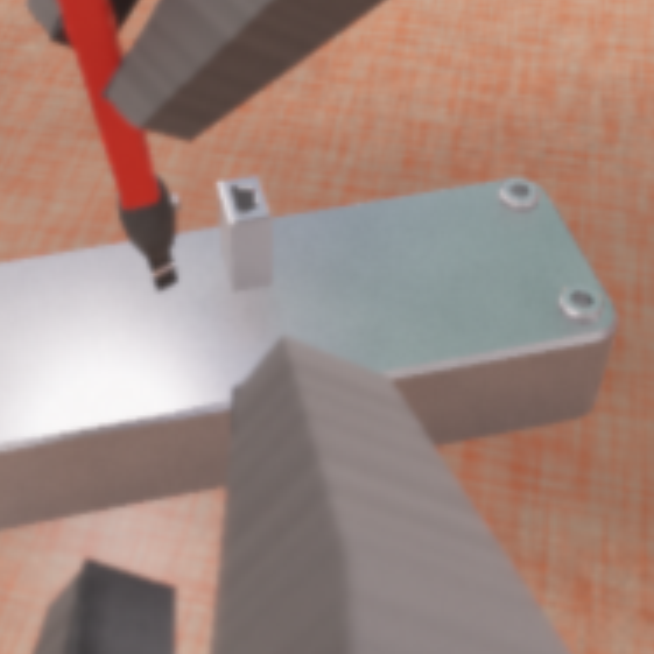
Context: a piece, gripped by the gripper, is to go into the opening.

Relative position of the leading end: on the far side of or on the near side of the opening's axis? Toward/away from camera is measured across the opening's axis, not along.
near side
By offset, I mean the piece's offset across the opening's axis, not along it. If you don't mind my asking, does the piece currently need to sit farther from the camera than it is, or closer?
farther
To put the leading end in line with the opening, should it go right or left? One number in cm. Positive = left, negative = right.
-1.11
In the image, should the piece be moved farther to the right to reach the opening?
Yes
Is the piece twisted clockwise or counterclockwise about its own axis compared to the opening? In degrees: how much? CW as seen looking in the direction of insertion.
Hard to tell from this view: probably between 22° clockwise and 7° counterclockwise. A closer look or another angle would help.
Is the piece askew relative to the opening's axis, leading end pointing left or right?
right
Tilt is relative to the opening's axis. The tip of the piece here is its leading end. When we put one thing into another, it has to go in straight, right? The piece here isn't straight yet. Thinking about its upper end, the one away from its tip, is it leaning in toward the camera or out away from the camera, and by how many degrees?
In toward the camera, 2 degrees.
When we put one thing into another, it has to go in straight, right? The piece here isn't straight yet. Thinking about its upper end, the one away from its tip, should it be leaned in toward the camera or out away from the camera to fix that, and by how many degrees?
Out away from the camera, 2 degrees.
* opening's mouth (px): (244, 198)
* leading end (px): (165, 273)
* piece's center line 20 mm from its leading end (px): (133, 164)
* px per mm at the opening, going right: 7.0
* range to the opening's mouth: 17.8 cm
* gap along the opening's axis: 0.61 cm
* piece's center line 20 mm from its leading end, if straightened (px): (156, 158)
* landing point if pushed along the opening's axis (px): (167, 305)
